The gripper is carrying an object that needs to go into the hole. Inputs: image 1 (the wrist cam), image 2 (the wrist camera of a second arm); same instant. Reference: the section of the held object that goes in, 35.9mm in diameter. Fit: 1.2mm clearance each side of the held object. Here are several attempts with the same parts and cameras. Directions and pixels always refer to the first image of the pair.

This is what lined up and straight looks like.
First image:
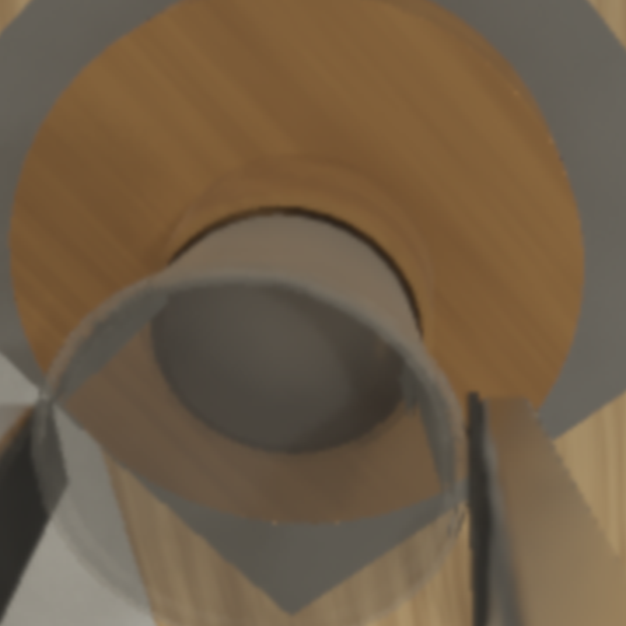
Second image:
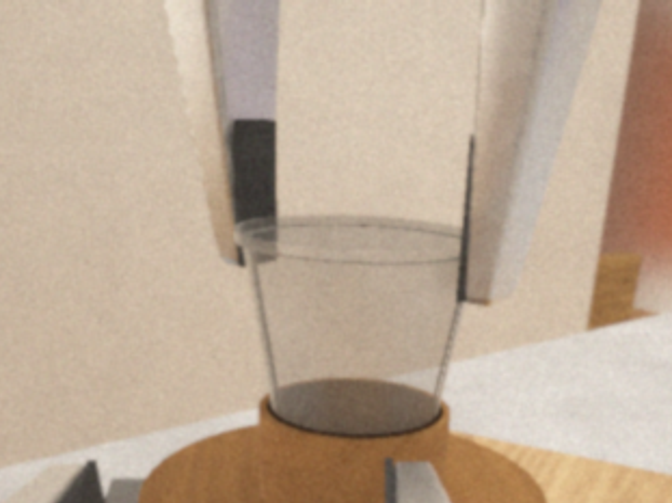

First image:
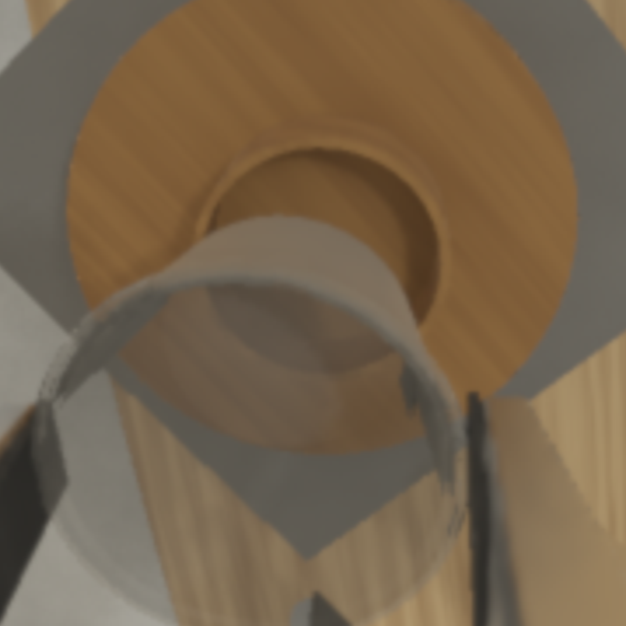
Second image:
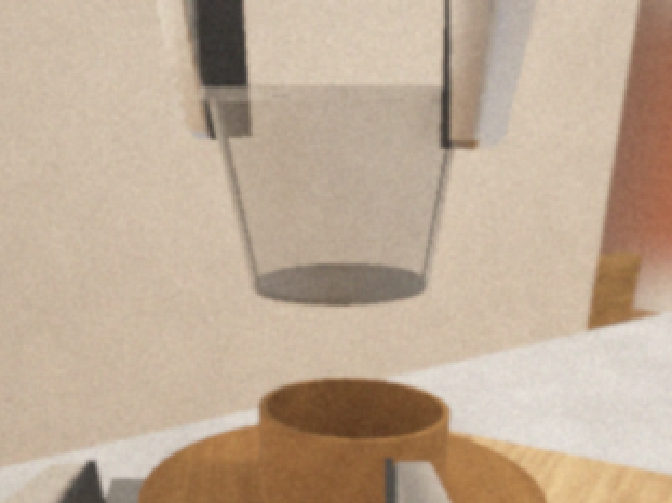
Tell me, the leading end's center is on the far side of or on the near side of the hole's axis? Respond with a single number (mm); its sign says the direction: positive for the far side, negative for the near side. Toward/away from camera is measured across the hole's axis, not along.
2.6
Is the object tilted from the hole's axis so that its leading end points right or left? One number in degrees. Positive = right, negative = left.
1
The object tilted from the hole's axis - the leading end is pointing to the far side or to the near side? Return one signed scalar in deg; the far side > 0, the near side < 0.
-3

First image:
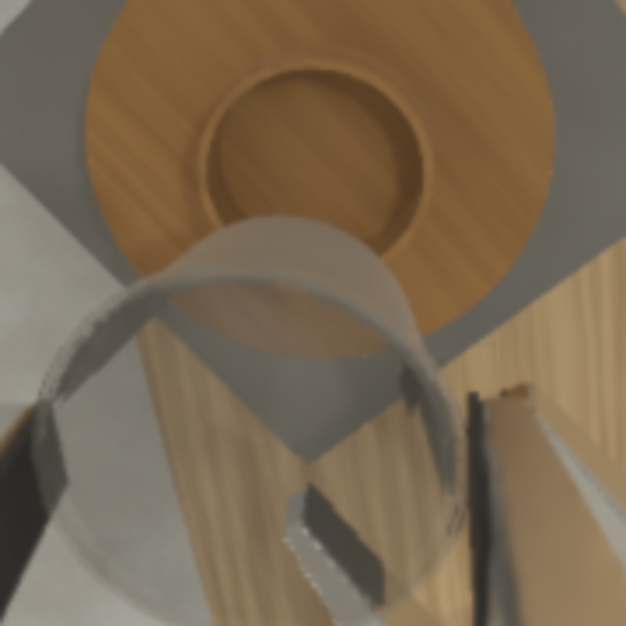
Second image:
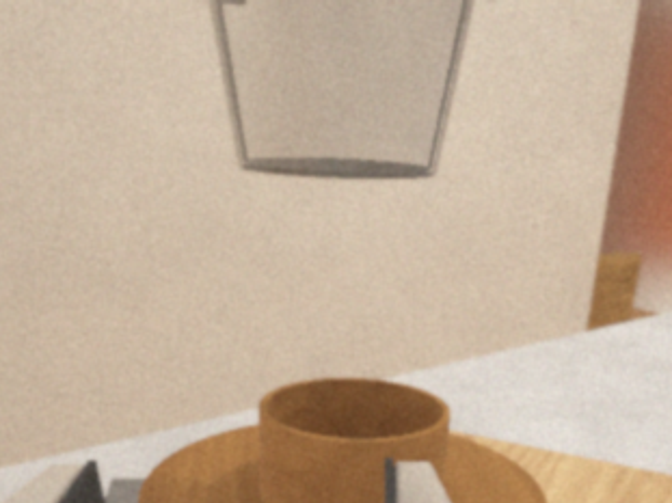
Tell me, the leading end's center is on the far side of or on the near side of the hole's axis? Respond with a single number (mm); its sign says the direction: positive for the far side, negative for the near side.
8.4
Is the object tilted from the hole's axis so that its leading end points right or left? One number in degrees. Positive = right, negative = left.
0
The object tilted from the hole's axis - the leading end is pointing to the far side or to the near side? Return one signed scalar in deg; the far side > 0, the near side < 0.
0

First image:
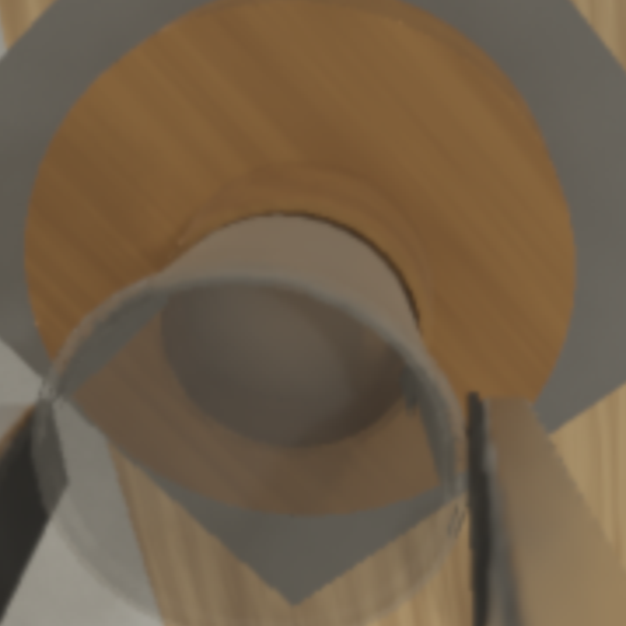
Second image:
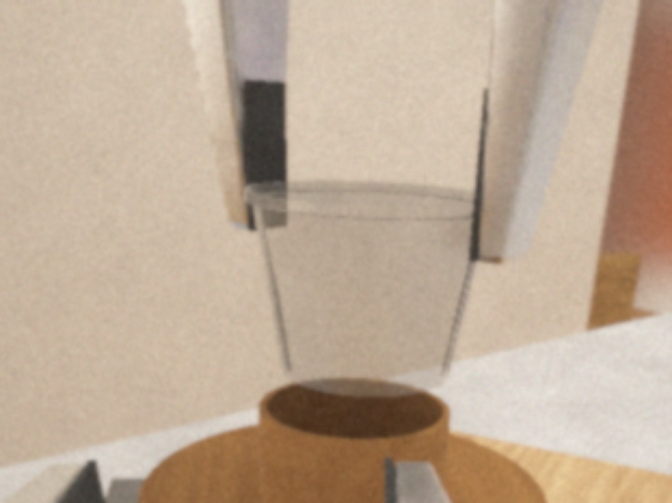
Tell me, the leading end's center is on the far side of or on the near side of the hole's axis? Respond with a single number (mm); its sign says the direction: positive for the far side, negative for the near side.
-3.0
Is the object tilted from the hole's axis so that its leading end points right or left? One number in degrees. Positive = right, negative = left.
0
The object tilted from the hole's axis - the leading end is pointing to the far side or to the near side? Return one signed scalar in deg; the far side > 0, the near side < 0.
0
